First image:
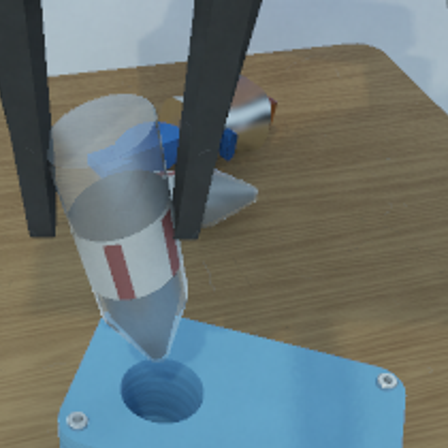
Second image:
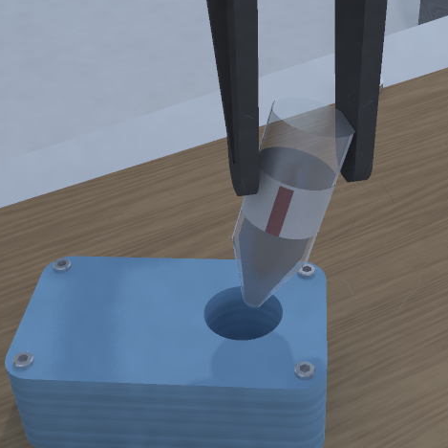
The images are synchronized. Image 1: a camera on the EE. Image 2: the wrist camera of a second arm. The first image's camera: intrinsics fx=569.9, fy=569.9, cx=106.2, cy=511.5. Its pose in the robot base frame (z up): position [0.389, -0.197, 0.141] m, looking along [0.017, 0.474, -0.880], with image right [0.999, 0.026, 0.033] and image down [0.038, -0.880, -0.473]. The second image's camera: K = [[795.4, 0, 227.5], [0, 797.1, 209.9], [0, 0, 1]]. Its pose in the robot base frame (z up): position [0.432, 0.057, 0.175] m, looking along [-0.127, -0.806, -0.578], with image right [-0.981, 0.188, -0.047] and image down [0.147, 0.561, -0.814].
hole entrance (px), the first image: [162, 389]
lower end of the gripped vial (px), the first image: [158, 354]
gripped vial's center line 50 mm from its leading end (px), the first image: [105, 156]
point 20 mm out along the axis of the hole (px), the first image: [172, 330]
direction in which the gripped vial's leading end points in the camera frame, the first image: [0.26, 0.45, 0.85]
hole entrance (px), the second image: [243, 312]
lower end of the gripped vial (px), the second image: [252, 301]
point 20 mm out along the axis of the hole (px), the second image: [240, 254]
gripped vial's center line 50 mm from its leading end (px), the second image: [308, 133]
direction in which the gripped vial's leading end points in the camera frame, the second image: [-0.24, 0.83, 0.50]
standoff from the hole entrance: 7.5 mm
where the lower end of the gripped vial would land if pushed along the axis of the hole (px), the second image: [252, 322]
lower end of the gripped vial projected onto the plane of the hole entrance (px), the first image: [155, 375]
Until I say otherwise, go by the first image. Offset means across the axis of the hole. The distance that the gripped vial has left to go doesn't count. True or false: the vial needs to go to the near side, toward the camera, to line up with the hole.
True
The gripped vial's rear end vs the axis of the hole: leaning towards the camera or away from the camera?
towards
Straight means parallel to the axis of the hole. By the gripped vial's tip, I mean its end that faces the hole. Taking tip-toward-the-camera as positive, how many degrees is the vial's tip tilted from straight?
-3 degrees
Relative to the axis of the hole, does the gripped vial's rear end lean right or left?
left
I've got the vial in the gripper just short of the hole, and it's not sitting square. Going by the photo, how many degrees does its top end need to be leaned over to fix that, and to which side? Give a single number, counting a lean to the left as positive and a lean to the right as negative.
-17°
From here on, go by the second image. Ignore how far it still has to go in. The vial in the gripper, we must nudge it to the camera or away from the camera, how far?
Away from the camera, 4.3 mm.
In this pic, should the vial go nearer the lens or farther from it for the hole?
Farther
